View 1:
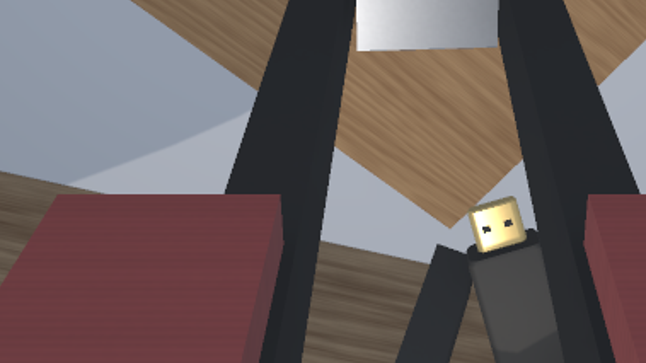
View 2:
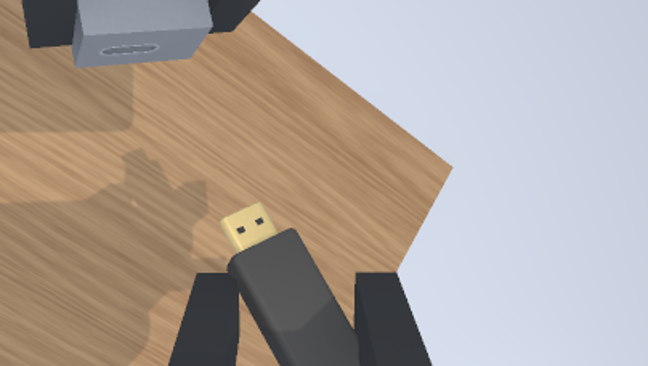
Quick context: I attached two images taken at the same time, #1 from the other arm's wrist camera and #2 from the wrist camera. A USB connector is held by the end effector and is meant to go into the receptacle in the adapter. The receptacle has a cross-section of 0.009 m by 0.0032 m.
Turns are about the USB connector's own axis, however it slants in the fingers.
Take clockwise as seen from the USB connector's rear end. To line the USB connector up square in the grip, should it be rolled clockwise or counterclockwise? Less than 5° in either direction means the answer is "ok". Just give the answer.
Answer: counterclockwise
